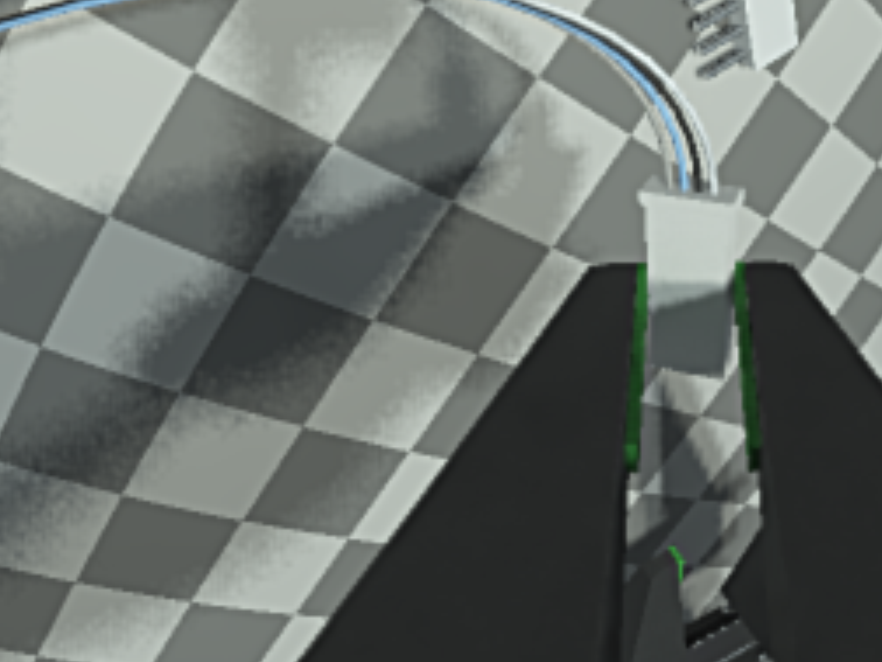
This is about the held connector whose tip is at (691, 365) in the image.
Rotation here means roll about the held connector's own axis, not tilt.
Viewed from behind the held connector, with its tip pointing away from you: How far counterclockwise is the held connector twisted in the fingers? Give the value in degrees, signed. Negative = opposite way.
-18
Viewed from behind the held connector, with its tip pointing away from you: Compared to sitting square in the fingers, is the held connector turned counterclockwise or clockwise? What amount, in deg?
18° clockwise
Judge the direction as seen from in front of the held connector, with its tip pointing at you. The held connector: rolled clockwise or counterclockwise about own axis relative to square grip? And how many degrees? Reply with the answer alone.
18° counterclockwise
